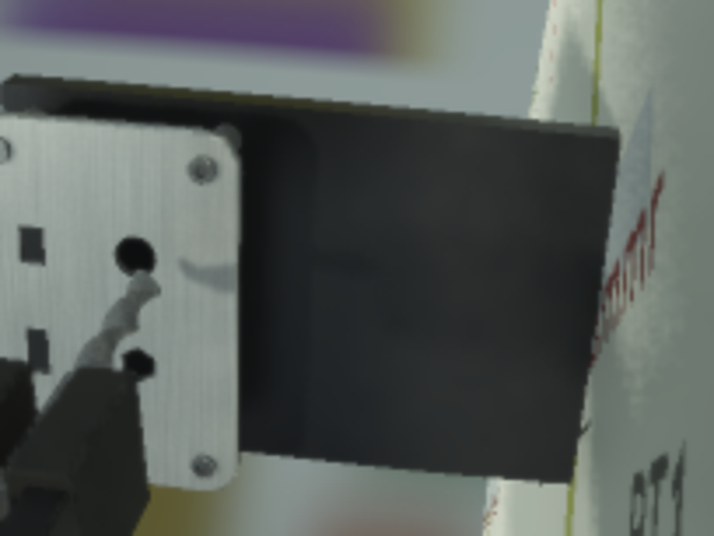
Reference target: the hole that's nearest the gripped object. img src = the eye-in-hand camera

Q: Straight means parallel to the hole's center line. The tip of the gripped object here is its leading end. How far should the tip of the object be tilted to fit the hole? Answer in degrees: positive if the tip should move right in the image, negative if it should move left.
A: +1.8°
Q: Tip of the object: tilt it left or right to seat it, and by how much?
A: Right by 1.8°
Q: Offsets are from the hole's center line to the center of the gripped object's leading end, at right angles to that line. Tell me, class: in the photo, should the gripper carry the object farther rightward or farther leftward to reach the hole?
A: It should carry it farther leftward.
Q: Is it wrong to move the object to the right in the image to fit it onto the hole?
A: Yes
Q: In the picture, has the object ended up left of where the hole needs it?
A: No
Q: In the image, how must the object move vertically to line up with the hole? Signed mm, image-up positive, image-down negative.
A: +1.0 mm
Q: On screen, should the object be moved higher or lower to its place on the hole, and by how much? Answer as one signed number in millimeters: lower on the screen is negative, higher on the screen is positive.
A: +1.0 mm
